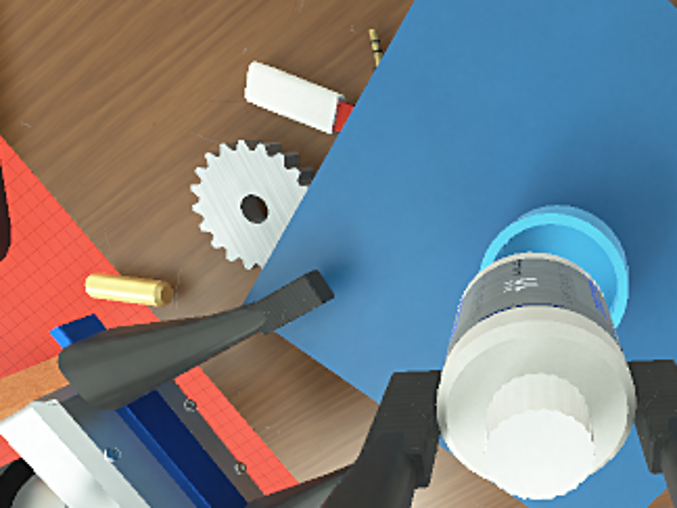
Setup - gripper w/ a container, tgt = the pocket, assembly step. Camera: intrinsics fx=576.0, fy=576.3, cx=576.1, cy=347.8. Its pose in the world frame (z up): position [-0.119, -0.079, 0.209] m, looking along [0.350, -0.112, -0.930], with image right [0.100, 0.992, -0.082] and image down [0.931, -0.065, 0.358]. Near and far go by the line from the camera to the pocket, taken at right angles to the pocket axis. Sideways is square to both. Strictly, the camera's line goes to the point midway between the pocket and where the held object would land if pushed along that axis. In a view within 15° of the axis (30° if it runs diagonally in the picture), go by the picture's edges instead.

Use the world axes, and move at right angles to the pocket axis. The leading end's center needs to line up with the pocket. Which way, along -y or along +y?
+y
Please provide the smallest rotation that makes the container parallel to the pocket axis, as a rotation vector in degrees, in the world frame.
[9, -7, 0]
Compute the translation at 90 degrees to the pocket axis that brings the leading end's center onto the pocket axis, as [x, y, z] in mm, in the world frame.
[0.1, 1.0, 0.0]
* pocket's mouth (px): (552, 289)
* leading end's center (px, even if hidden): (533, 322)
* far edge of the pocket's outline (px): (527, 344)
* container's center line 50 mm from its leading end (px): (538, 437)
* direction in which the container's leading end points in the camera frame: [-0.08, -0.45, 0.89]
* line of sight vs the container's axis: 24°
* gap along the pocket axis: 31.7 mm
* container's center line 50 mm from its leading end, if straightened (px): (490, 412)
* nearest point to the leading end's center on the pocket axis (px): (537, 322)
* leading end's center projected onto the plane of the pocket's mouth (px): (549, 289)
